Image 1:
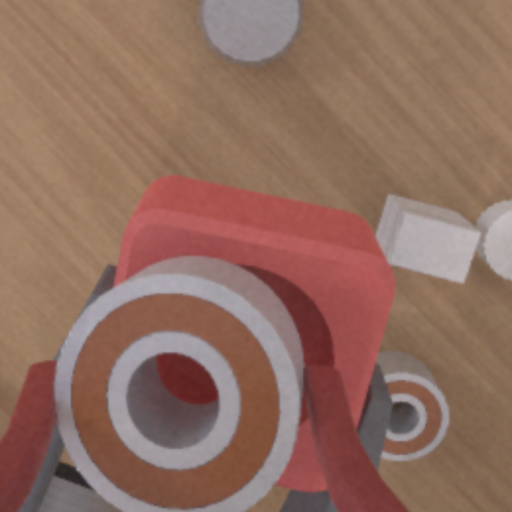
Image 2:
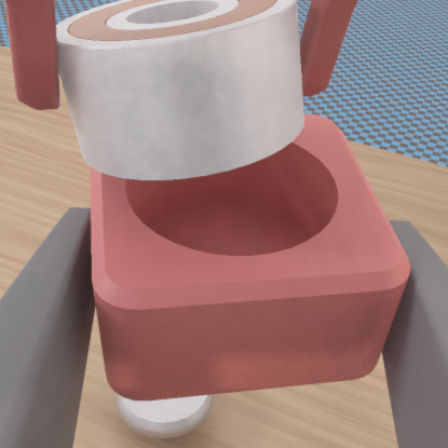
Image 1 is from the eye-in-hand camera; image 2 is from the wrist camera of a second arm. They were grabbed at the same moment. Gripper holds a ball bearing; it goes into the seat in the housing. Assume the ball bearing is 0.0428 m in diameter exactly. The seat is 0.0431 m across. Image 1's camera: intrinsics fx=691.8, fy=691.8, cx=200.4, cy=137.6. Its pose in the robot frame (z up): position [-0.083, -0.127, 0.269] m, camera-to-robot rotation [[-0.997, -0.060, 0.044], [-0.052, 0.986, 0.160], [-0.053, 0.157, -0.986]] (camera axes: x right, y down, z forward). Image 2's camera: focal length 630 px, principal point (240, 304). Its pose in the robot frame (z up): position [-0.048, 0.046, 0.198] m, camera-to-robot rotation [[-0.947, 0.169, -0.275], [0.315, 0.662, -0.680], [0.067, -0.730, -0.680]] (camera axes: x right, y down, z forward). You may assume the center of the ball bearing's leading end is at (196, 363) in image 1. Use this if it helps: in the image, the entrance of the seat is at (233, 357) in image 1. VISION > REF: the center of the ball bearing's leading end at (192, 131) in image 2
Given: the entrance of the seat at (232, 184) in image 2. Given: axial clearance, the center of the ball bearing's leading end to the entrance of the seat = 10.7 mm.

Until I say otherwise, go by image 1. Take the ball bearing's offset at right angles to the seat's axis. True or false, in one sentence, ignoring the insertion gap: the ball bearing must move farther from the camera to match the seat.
True, it must move farther from the camera.
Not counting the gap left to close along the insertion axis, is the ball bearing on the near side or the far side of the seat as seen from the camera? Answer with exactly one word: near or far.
near
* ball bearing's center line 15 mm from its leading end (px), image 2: (179, 49)
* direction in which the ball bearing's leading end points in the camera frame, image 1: [0.18, 0.03, 0.98]
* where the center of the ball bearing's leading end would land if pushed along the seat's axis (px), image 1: (200, 337)
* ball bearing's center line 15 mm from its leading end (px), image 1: (180, 388)
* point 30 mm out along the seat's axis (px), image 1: (228, 448)
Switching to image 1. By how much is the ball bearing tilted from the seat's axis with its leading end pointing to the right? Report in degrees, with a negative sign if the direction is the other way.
7.4
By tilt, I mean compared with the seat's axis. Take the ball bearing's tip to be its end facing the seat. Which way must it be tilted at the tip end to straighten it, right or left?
left
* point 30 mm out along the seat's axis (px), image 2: (243, 37)
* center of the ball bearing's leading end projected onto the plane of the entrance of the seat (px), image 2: (192, 177)
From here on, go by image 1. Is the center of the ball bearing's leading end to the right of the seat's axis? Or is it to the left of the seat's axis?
left
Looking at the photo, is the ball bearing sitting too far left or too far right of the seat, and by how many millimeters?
Too far left, 8 mm
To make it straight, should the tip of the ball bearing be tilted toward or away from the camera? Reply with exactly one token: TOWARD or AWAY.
TOWARD
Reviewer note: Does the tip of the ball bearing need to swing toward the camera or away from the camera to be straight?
The tip needs to swing 13.0° toward the camera.
